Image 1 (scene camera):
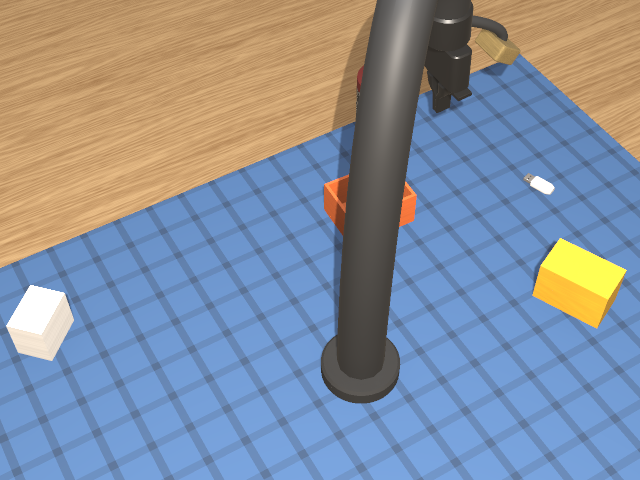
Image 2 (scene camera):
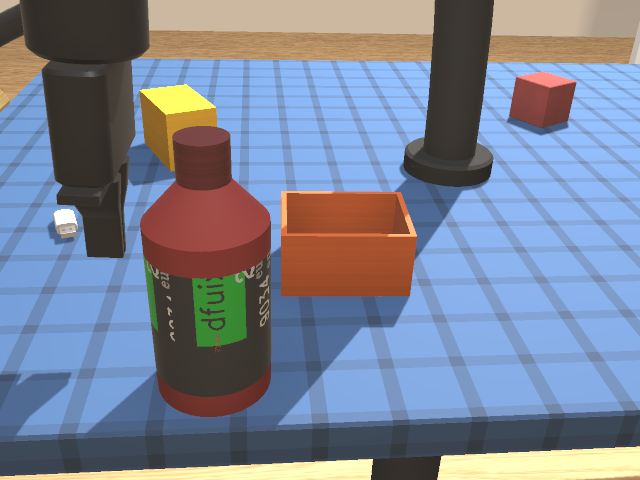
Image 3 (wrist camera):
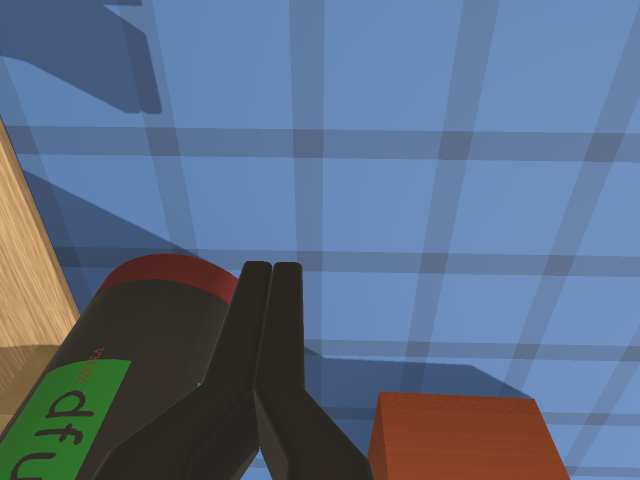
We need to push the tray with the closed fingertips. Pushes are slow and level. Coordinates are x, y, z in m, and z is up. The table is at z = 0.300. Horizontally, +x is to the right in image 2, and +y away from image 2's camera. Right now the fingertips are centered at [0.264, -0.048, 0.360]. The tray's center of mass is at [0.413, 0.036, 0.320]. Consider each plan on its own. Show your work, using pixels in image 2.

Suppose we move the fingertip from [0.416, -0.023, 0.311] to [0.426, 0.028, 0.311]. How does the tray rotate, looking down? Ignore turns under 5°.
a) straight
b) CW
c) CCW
Center of mass: [343, 247]
Path: [349, 302] to [360, 263]
Looking along the push, its line passes 0.015 m right of the center of mass.
Pushing on the right turns it counterclockwise.
Answer: c

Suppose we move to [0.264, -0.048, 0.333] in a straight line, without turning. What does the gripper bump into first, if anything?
Path of the gripper's tip: [106, 252] to [112, 289]
Height above the table: 0.060 m to 0.033 m
Nothing is in the way.
Answer: Nothing
